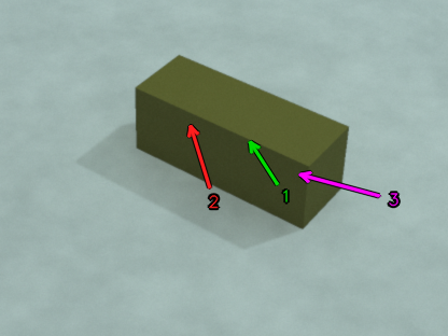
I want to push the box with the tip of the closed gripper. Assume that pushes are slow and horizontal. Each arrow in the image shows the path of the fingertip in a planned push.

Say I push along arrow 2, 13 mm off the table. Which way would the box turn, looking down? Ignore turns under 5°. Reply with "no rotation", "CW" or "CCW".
CW
